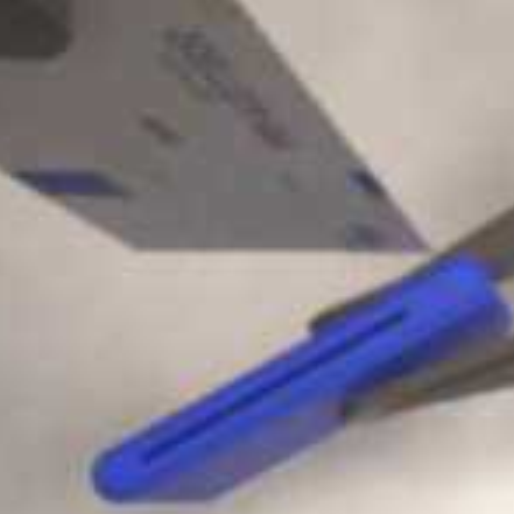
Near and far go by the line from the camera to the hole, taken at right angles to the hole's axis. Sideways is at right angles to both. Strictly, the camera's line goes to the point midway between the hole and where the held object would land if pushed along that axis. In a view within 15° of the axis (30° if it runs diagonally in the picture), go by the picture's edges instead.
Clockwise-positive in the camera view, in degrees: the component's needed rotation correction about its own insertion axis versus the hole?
-30.9°
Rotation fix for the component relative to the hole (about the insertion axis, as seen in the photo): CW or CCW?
CCW
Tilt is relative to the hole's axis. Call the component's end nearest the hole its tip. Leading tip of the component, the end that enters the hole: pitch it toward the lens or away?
Away
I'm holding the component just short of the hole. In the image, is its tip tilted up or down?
Down
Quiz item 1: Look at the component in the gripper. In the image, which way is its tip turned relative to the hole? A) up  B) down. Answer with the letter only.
B
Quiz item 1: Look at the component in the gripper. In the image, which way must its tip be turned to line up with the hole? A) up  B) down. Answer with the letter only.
A
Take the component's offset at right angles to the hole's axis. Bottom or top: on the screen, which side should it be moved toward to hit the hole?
bottom
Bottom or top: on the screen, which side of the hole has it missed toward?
top
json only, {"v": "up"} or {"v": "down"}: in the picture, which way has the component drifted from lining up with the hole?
{"v": "up"}
